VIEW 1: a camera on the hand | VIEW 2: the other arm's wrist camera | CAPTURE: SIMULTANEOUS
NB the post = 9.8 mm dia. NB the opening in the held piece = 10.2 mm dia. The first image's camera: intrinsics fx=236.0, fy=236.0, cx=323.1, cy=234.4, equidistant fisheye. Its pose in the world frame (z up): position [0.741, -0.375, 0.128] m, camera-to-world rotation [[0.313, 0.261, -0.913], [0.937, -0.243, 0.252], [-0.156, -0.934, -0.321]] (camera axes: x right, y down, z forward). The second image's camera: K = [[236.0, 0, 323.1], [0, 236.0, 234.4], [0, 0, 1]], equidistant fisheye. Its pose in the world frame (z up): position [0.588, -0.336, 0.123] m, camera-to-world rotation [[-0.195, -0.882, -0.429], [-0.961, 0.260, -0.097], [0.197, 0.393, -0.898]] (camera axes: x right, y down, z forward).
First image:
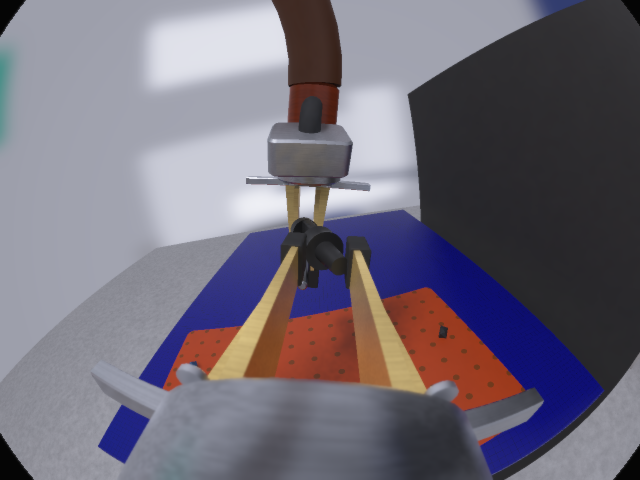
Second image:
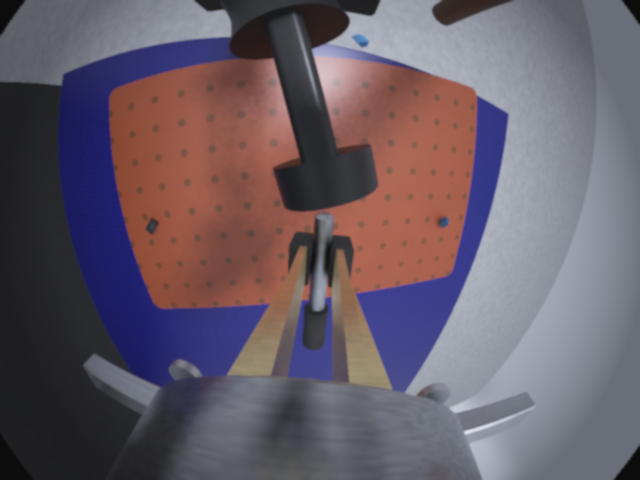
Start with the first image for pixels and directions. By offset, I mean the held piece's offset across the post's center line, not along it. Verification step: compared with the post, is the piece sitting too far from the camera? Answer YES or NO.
NO

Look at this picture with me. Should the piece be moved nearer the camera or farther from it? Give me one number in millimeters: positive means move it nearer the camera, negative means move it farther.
-62.6 mm

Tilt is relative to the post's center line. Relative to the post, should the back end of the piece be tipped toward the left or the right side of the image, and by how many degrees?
Toward the left side, 18 degrees

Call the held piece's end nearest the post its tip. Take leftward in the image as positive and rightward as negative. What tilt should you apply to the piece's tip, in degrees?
-18°
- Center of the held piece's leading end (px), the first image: [303, 229]
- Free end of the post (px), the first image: [302, 286]
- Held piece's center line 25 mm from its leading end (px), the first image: [313, 240]
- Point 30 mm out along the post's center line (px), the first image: [300, 303]
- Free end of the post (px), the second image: [324, 213]
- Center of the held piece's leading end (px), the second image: [330, 193]
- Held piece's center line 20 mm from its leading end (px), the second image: [306, 95]
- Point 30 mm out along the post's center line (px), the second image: [330, 151]
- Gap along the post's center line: 26.2 mm
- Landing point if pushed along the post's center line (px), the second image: [320, 296]
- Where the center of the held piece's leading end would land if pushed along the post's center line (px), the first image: [304, 221]
